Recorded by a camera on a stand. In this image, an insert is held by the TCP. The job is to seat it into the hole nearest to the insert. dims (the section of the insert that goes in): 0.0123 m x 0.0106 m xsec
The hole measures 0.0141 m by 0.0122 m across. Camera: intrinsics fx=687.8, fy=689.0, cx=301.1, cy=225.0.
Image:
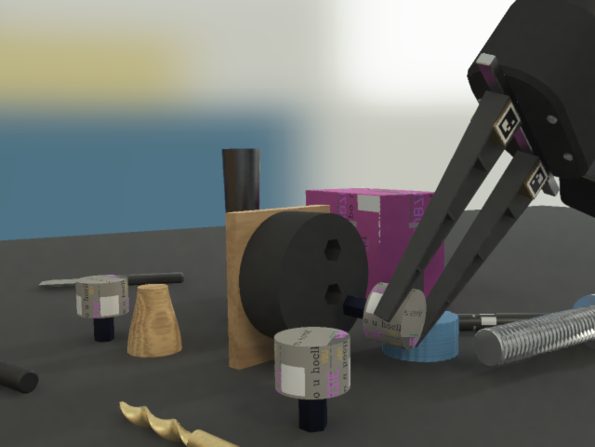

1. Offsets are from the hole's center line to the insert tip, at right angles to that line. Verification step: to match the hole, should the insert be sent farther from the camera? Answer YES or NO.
NO

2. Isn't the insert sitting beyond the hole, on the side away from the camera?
Yes

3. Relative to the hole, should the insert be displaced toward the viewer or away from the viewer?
Toward the viewer

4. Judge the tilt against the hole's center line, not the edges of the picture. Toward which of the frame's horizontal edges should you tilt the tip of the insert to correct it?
Toward the bottom edge

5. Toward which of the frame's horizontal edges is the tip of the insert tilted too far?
Toward the top edge

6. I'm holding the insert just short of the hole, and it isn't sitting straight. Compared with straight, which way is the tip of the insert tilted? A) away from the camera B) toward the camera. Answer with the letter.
B

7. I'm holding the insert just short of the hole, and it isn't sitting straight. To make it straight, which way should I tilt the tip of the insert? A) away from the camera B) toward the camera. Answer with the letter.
A

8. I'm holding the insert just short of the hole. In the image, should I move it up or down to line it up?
up

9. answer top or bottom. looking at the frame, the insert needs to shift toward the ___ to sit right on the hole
top

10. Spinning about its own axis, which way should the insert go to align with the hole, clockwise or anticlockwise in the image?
It should go anticlockwise.

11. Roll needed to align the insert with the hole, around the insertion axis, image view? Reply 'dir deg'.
ccw 14

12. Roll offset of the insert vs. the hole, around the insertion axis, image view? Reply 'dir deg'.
cw 14
